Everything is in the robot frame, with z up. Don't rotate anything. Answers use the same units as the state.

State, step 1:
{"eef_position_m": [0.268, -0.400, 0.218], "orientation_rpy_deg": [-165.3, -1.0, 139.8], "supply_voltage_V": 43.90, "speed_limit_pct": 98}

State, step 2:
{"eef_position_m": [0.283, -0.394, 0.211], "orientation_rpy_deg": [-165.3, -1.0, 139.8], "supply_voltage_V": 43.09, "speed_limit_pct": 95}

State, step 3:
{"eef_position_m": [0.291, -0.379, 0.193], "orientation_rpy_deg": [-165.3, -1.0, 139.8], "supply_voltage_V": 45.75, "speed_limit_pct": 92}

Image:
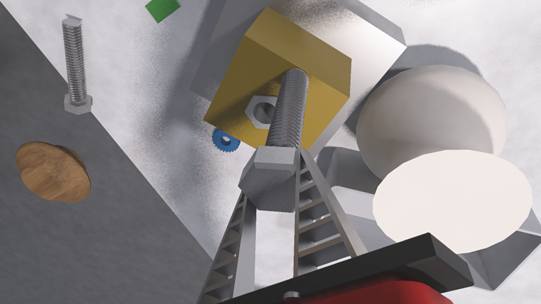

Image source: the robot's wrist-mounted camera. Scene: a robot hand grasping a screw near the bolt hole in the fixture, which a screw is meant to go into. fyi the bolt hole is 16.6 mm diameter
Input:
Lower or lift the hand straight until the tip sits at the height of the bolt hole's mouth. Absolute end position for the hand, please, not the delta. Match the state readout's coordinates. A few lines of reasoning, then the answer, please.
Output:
Now at [0.291, -0.379, 0.193]
Move by [0.000, 0.000, -0.001]
x: 0.291 + 0.000 = 0.291
y: -0.379 + 0.000 = -0.379
z: 0.193 - 0.001 = 0.192
Answer: [0.291, -0.379, 0.192]
